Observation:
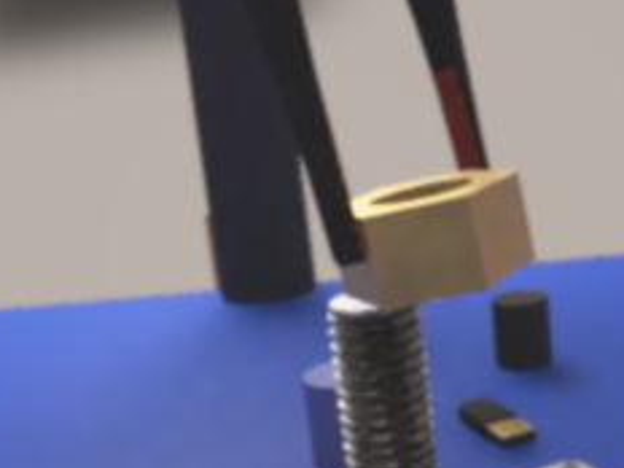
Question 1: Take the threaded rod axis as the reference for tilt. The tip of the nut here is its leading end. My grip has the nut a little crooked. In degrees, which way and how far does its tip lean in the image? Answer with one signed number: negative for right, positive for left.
-6°
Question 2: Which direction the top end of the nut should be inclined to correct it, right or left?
It should be inclined to the right.
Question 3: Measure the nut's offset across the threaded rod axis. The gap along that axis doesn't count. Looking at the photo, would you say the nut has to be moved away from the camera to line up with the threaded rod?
Yes
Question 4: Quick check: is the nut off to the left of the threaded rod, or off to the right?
It's off to the right.
